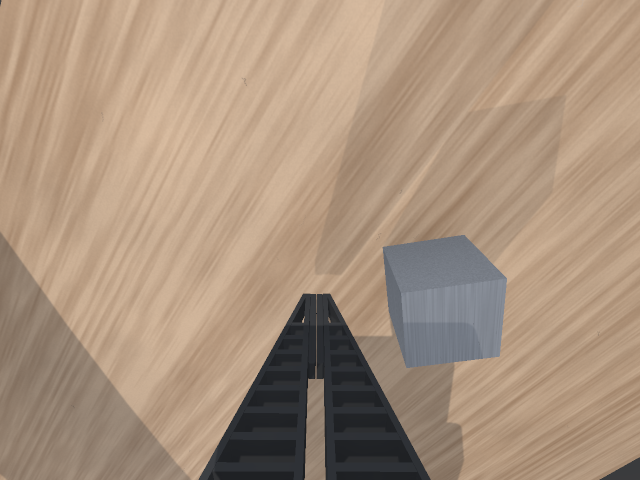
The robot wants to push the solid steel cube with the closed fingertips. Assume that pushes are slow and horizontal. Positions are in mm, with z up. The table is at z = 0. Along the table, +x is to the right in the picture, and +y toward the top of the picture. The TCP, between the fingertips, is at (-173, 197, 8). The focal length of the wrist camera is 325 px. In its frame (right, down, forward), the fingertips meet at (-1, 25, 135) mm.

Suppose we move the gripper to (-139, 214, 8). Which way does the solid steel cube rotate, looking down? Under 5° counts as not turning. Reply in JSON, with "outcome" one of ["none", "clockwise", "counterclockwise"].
{"outcome": "clockwise"}

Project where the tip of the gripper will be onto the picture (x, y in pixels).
(402, 266)
